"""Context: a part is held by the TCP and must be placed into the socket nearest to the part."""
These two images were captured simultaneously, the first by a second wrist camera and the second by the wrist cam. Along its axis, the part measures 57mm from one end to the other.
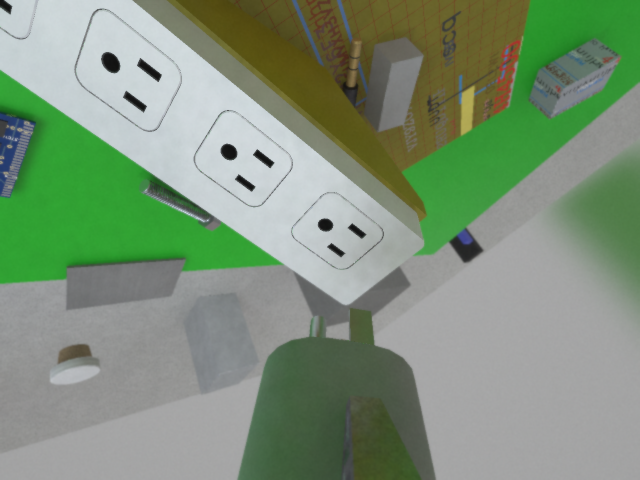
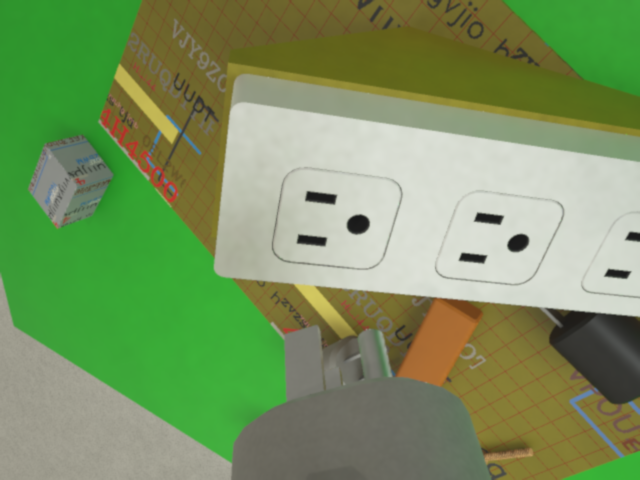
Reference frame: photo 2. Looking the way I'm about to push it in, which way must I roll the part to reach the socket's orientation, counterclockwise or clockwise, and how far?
Clockwise, 30°.
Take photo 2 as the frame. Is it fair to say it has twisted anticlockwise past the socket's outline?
Yes
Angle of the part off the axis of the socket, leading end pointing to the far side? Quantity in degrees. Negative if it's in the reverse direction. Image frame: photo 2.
-5
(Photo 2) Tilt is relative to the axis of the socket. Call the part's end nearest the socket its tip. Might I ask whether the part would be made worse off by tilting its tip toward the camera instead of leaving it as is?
Yes
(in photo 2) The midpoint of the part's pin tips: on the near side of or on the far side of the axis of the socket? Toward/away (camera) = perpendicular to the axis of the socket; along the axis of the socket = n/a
near side
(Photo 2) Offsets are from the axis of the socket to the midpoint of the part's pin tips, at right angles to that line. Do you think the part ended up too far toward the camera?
Yes
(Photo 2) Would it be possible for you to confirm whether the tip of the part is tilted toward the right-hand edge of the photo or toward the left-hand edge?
It is tilted toward the right-hand edge.
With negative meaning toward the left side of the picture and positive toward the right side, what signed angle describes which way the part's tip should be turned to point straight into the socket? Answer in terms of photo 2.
-2°
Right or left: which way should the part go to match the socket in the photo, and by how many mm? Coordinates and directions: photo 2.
Right, 4 mm
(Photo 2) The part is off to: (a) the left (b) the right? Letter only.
a
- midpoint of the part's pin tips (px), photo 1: (338, 323)
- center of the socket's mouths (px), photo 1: (336, 233)
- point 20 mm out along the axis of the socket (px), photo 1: (332, 264)
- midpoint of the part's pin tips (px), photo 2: (339, 344)
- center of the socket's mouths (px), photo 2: (336, 222)
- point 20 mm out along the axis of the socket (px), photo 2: (346, 268)
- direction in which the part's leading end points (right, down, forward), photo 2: [-0.08, -0.61, 0.79]
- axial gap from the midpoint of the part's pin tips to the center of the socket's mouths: 45 mm
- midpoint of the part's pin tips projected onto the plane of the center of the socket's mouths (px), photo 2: (318, 220)
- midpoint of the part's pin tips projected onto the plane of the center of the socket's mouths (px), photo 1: (345, 240)
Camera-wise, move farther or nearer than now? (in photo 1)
Nearer
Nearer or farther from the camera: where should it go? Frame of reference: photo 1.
nearer
